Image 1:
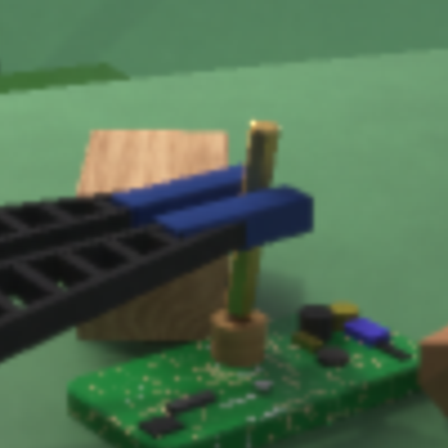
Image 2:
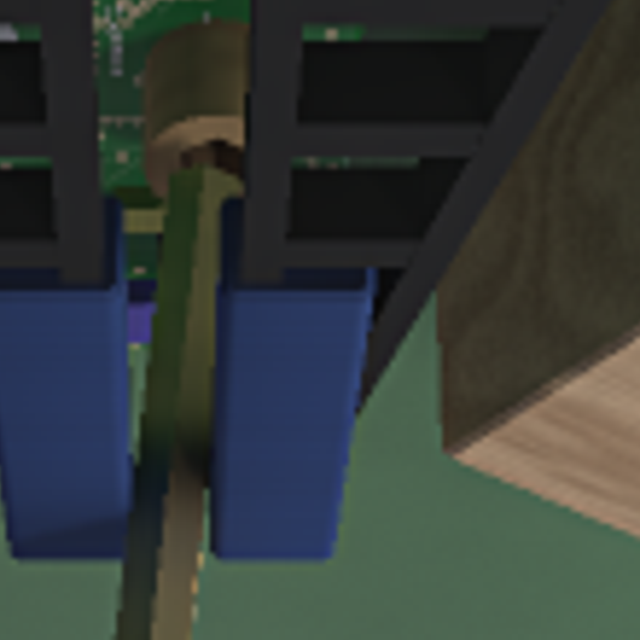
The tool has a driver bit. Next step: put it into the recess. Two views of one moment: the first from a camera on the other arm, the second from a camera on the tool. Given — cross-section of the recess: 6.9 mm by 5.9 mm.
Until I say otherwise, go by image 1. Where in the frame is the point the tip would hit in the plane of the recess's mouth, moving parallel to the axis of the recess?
[238, 321]

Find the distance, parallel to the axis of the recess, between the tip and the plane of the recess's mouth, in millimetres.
2.4 mm

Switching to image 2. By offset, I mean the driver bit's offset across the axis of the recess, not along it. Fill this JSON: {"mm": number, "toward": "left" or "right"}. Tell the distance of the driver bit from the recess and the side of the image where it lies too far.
{"mm": 0.9, "toward": "left"}

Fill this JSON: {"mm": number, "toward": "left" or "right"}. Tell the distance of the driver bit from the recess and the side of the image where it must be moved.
{"mm": 0.9, "toward": "right"}

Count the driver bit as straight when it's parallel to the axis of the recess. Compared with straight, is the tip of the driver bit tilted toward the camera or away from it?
The tip is tilted 3° toward the camera.

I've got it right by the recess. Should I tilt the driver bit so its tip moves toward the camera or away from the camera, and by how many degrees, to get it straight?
Tip away from the camera, 3°

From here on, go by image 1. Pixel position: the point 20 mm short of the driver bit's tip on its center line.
[250, 225]

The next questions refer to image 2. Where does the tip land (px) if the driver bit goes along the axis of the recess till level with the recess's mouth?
[205, 159]

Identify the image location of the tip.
[205, 185]

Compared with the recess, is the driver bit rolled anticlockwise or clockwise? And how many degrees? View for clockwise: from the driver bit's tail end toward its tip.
clockwise, 1 deg

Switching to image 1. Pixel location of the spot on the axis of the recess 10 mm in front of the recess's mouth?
[240, 275]

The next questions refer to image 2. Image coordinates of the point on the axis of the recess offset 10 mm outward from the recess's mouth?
[217, 277]

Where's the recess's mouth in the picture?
[216, 167]

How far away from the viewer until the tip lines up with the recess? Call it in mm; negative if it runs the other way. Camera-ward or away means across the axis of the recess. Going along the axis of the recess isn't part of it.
0.9

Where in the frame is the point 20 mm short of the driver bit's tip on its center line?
[178, 417]

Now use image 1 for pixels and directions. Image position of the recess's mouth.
[239, 318]

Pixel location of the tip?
[238, 310]
